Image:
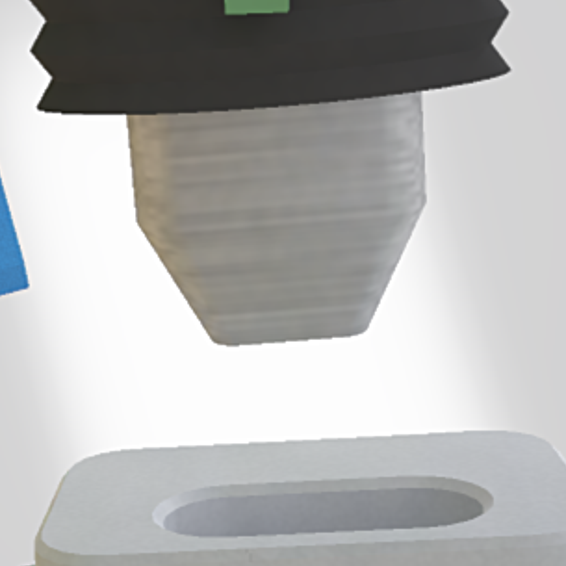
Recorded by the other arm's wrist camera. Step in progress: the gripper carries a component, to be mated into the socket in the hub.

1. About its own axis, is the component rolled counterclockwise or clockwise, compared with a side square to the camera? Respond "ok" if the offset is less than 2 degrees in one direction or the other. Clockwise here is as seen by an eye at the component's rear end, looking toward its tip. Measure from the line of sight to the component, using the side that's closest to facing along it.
counterclockwise

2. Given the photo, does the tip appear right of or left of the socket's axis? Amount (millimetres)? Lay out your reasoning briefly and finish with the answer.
Tip at (289, 333), socket at (321, 505)
Gap along the axis ≈ 18.0 mm
Pushed straight in, it lands at (299, 507)
Its miss has a component of 21.3 px left
Scale that way ≈ 9.85 px/mm
Offset = 21.3 / 9.85 = 2.2 mm
Final answer: left, 2.2 mm

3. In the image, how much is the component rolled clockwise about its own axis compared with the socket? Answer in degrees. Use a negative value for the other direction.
-3

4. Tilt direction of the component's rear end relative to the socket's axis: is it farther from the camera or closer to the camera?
closer

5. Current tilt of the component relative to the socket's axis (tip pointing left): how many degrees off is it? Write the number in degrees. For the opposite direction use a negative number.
0
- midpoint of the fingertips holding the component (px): (256, 11)
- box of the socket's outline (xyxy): [163, 478, 483, 533]
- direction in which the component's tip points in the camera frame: [0.08, 0.97, 0.23]
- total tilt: 6 degrees
